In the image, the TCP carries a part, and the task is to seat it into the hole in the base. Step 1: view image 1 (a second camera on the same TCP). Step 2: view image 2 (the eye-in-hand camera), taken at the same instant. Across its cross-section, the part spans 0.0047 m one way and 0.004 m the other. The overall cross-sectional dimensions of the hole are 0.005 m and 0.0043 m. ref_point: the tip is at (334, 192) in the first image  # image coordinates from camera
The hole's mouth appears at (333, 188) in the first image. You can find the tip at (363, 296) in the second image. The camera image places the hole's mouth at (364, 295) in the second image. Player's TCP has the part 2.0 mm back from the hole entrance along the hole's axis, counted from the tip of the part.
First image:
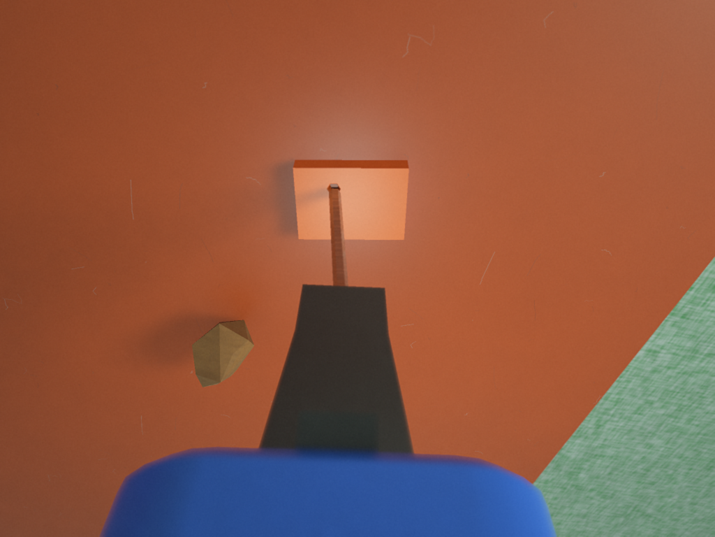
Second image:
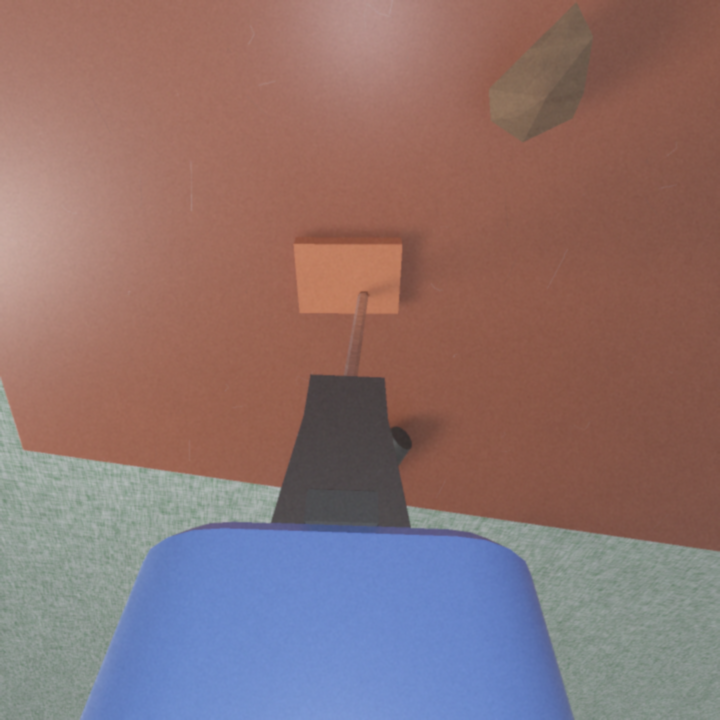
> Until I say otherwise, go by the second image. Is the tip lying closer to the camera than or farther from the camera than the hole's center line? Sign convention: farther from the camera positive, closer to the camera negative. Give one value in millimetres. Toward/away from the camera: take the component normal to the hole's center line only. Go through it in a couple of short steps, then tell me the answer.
The second image: tip at (363, 296), hole at (364, 295)
The first image: tip at (334, 192), hole at (333, 188)
Let g be the gap along the axis, d the offset away from the second image's camera, and s the offset to the right in the second image
s ≈ -0.4 mm
In the second image it looks 0.4 mm out along the axis: 0.49 g + 0.87 d = 0.4
In the first image it looks 1.4 mm out along the axis: 0.47 g - 0.87 d + 0.1 s = 1.4
Solving: g = 1.9 mm, d = -0.6 mm
=> -0.6

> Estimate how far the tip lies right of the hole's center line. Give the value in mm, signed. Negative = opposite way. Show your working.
Tip at (363, 296), hole at (364, 295)
Gap along the axis ≈ 2.0 mm
Pushed straight in, it lands at (363, 294)
Its miss has a component of 1.0 px left
Scale that way ≈ 2.27 px/mm
Offset = 1.0 / 2.27 = 0.4 mm
=> -0.4

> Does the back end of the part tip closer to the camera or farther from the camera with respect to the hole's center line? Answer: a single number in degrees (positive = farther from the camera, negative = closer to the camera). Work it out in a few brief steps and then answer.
If it were straight, the part would be seen about 29° from end-on
It's seen about 29° from end-on
Its back end leans 29 - 29 = 0°
=> 0
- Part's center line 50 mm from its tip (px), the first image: (339, 272)
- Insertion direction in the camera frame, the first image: [0.01, -0.60, 0.80]
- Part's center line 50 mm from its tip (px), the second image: (352, 365)
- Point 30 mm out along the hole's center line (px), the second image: (364, 333)
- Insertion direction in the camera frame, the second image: [0.01, -0.60, 0.80]
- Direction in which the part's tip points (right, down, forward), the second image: [0.08, -0.59, 0.81]
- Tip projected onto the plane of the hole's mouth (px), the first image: (334, 190)

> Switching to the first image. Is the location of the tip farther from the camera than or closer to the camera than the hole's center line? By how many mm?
Farther, 0.6 mm
